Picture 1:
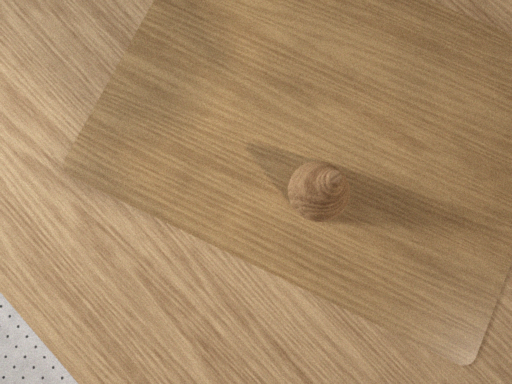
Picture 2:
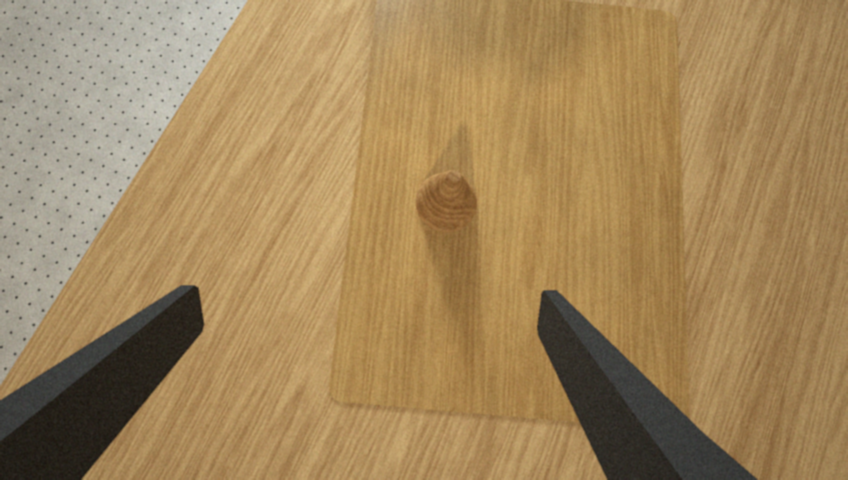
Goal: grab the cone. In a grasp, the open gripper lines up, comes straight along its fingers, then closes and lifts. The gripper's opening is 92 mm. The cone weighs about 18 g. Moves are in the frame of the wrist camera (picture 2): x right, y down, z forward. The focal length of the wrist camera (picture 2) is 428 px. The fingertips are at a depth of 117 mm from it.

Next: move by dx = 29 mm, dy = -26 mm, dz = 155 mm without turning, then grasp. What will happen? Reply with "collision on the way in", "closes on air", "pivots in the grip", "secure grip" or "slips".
closes on air

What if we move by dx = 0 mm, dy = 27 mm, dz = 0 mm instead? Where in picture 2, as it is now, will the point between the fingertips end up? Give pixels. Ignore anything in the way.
(372, 405)
